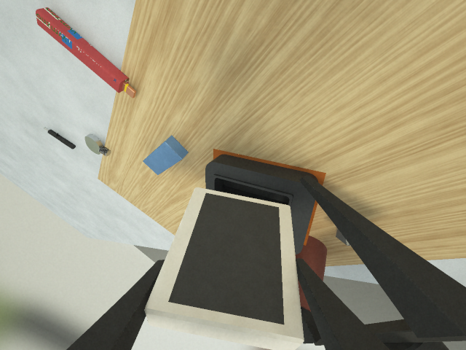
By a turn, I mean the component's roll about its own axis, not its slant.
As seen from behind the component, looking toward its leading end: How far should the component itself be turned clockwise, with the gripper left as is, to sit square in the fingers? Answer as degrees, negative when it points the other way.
-9

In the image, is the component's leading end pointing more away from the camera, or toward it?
away

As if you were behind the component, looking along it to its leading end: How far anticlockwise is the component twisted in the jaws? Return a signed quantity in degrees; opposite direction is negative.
-9

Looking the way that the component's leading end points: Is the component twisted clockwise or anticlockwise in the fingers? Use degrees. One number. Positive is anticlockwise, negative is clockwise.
-9
